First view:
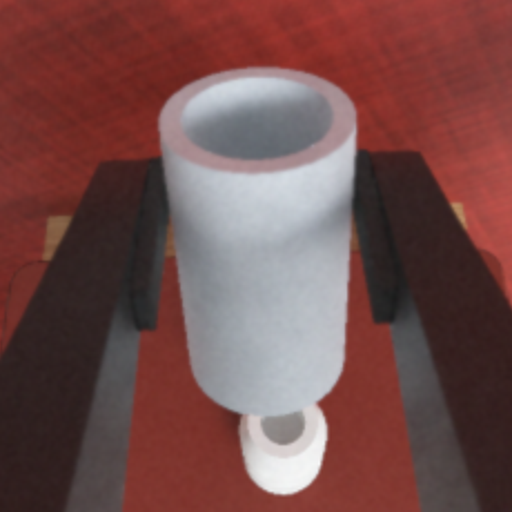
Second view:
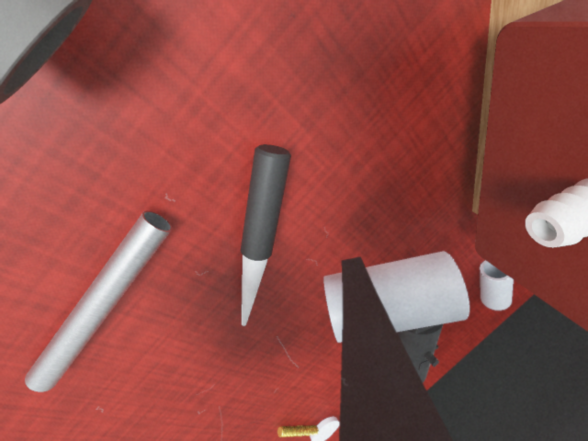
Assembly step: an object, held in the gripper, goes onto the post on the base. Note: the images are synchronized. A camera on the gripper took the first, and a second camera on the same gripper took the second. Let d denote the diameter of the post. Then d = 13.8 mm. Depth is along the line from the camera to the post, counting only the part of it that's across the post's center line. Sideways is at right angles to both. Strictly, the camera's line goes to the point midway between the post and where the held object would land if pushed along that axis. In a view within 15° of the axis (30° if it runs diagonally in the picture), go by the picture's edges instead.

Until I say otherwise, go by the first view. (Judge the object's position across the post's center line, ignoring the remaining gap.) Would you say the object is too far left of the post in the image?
Yes
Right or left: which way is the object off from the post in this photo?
It's off to the left.
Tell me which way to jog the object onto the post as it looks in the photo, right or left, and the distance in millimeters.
Right, 2 millimeters
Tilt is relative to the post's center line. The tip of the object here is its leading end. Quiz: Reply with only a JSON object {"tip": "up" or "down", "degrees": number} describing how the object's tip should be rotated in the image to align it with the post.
{"tip": "up", "degrees": 20.7}
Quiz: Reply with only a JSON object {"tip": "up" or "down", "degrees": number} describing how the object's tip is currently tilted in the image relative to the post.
{"tip": "down", "degrees": 20.7}
